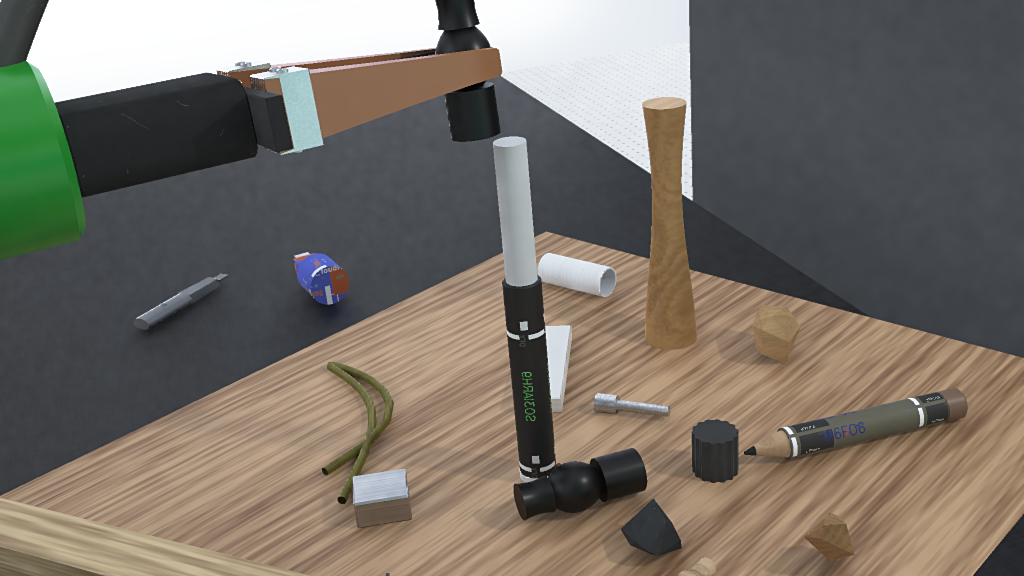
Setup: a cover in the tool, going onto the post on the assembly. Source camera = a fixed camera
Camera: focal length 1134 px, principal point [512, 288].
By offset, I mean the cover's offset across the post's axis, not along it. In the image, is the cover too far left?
Yes

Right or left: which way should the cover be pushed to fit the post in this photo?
It should be pushed to the right.

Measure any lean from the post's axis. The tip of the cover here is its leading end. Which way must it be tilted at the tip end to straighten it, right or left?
left

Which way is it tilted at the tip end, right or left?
right

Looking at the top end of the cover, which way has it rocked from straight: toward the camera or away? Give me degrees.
Away from the camera, 6°

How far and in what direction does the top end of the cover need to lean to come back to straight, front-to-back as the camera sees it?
6° toward the camera

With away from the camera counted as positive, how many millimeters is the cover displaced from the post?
-13.3 mm

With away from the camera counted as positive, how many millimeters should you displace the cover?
13.3 mm
